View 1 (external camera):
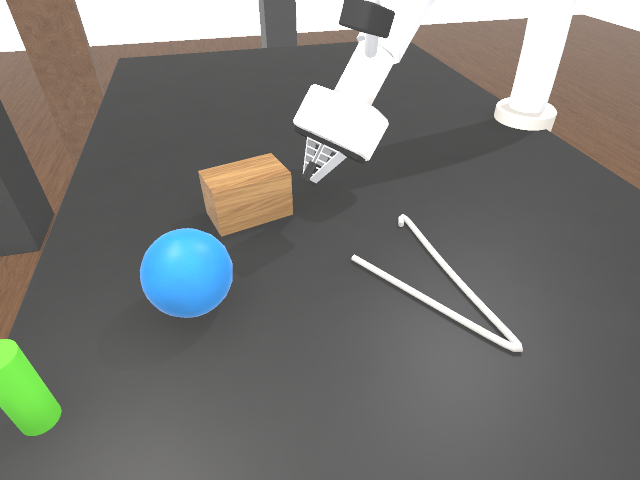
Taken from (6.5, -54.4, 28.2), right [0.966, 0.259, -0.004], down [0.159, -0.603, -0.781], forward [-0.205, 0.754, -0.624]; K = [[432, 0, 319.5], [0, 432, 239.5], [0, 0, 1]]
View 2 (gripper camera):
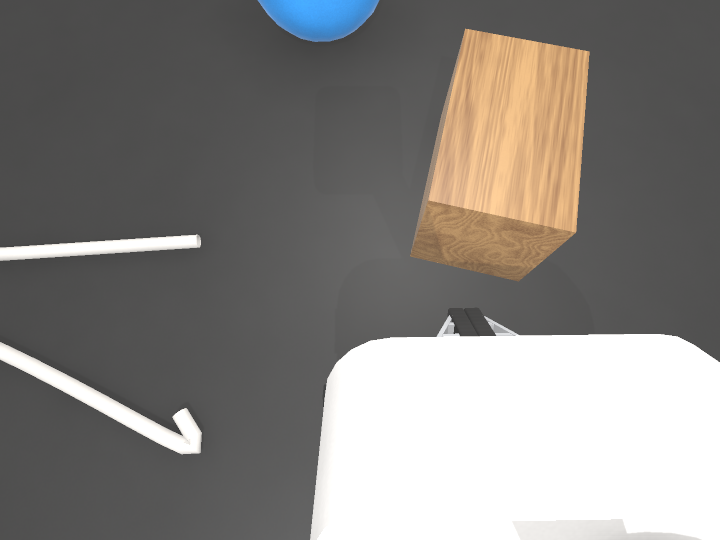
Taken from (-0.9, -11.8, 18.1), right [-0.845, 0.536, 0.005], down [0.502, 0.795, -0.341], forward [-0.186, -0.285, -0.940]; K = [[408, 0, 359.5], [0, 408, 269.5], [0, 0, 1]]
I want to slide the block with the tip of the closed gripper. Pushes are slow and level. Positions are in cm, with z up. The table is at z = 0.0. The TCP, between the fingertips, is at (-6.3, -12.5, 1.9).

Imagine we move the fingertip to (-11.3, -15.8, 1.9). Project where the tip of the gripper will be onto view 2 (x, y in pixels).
(507, 205)

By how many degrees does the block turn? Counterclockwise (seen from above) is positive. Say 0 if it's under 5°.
16
